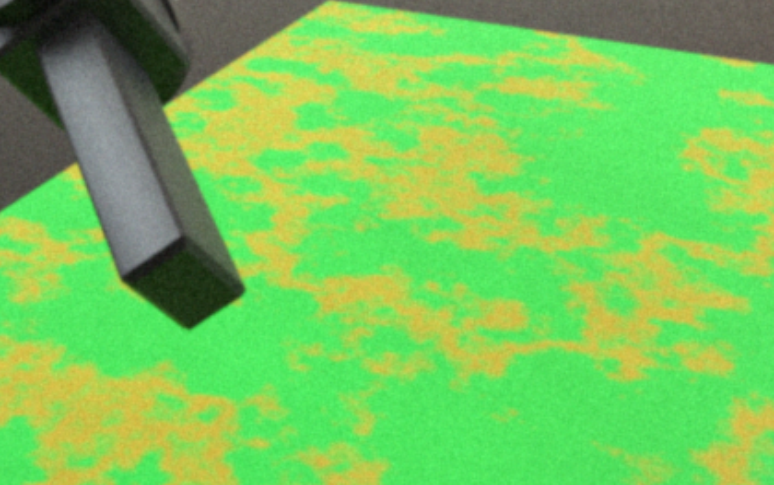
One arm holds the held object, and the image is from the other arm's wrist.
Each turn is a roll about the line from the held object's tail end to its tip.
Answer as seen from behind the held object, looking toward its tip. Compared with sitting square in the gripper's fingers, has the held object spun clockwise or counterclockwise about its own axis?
counterclockwise

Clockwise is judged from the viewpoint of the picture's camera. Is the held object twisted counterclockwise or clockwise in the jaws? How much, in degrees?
clockwise, 3.5 deg

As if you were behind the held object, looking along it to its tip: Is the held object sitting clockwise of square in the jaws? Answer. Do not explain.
no

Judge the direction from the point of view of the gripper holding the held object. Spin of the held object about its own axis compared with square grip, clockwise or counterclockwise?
counterclockwise
